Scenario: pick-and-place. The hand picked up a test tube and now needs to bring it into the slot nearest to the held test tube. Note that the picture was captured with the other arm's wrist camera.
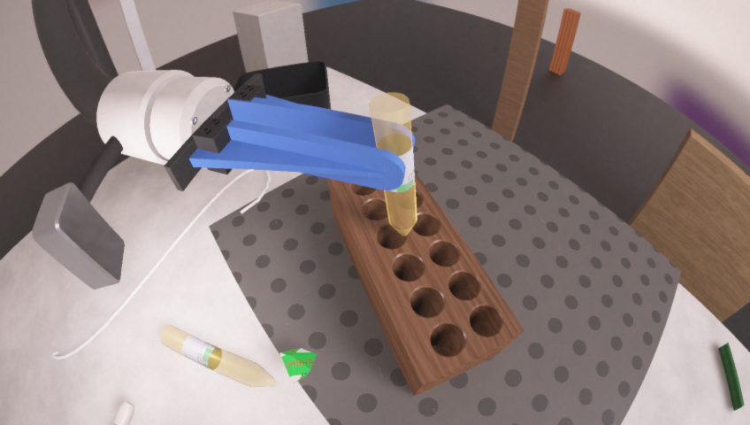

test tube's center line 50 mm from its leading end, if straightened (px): (409, 177)
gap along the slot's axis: 1.5 mm

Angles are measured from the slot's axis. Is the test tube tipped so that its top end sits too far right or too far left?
left
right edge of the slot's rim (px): (405, 236)
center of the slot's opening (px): (391, 235)

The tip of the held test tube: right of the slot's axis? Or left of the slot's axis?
right

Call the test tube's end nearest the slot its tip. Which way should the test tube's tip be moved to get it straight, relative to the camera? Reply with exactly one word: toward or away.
toward

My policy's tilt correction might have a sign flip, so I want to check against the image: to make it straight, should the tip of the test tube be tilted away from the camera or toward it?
The tip should be tilted toward the camera.
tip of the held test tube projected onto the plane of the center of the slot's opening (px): (404, 234)
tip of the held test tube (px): (404, 233)
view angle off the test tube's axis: 36°
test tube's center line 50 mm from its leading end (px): (398, 179)
